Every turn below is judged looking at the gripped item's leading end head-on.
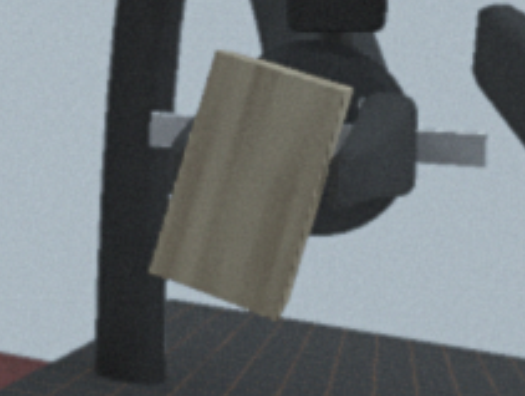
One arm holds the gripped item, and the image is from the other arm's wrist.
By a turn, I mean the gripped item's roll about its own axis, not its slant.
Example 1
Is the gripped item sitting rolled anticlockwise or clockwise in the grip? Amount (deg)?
15 degrees clockwise
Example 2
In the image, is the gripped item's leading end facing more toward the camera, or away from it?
Toward
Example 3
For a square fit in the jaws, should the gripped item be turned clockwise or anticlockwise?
Anticlockwise
